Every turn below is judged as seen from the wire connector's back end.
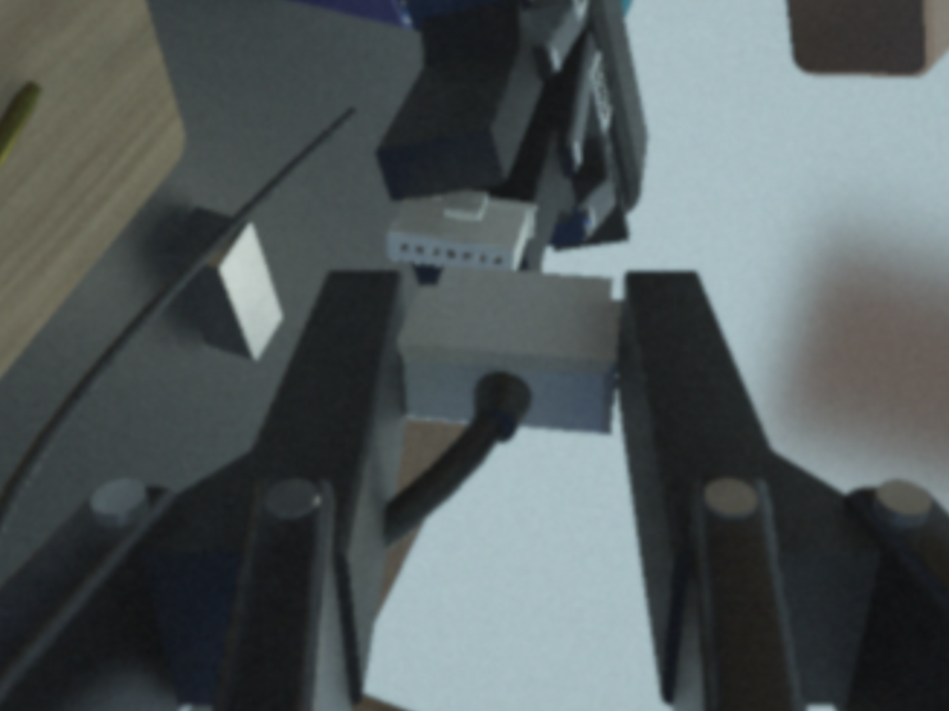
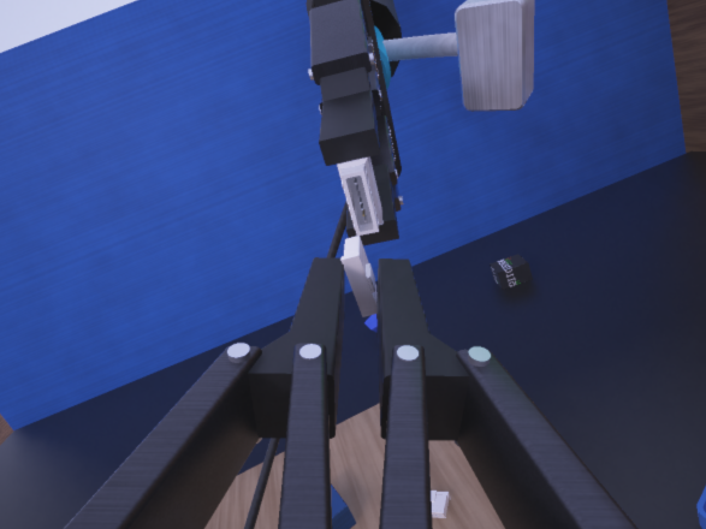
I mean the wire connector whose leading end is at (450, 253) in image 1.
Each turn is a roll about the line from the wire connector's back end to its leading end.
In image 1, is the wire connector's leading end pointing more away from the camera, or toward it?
toward
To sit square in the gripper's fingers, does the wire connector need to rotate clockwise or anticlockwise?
clockwise
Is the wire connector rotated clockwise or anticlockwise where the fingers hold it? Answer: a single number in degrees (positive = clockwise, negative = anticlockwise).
-17.8
